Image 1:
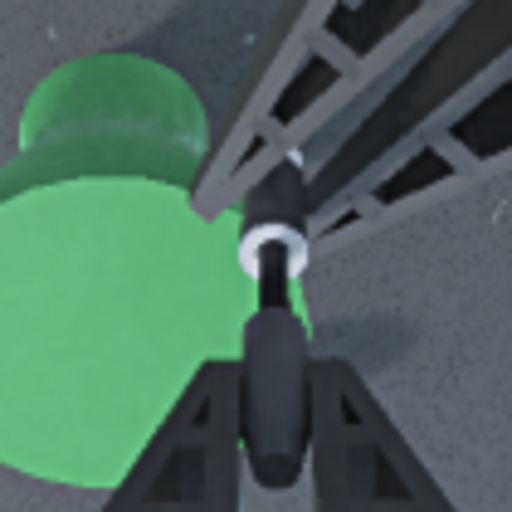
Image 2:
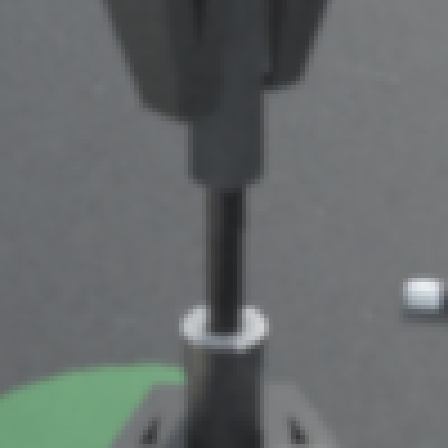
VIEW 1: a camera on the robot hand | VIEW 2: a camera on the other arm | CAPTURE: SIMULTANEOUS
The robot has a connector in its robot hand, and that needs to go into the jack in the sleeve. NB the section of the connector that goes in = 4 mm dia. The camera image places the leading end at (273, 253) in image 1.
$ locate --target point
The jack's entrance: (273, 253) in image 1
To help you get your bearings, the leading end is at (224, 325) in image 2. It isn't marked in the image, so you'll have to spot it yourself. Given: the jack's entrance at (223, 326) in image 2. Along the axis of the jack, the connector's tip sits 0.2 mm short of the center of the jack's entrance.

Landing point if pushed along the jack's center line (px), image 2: (224, 326)
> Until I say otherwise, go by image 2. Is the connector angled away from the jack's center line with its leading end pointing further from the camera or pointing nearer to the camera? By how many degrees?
0°
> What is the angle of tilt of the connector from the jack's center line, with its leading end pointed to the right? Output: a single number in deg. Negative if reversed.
0
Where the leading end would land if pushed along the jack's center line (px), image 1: (273, 252)
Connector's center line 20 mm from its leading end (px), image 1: (274, 344)
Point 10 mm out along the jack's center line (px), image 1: (274, 297)
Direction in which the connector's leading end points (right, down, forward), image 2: [0.00, 0.84, 0.54]
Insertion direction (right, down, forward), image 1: [-0.01, -0.54, 0.84]
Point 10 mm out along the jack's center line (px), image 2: (223, 243)
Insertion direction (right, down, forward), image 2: [0.00, 0.84, 0.54]
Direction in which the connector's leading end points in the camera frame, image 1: [-0.01, -0.53, 0.85]
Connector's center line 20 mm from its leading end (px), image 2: (225, 154)
